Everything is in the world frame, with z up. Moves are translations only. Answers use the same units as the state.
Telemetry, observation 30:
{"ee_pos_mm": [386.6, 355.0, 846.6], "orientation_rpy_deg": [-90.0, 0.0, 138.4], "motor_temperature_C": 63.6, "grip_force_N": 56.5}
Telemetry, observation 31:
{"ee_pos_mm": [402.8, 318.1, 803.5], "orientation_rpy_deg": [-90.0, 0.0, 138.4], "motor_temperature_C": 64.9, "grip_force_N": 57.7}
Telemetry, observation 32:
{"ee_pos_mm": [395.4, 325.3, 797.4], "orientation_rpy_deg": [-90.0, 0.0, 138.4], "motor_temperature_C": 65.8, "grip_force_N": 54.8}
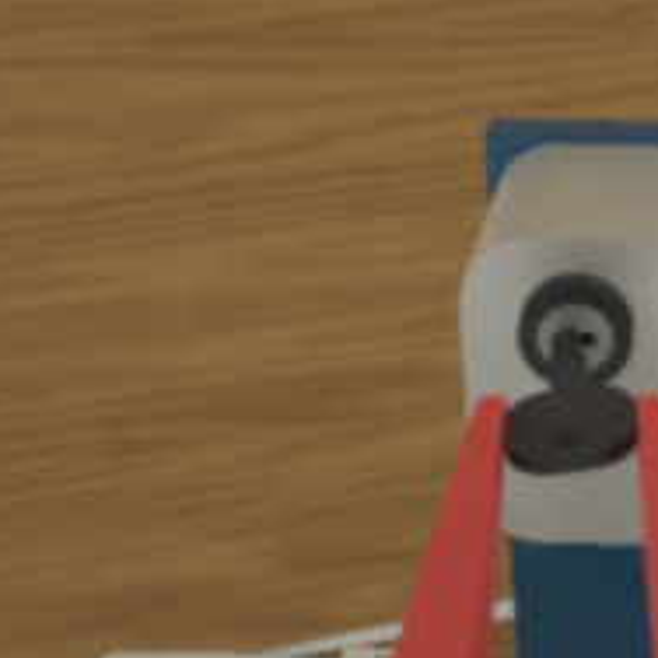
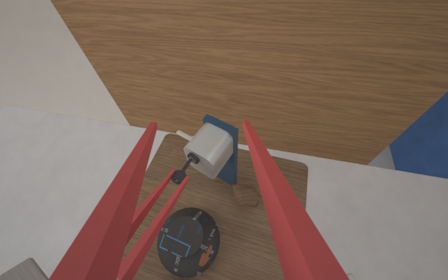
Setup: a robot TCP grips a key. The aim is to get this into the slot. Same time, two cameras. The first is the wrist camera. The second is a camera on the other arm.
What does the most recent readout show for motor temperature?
65.8 C
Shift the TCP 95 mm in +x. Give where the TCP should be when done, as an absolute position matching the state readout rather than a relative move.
[490.4, 325.3, 797.4]
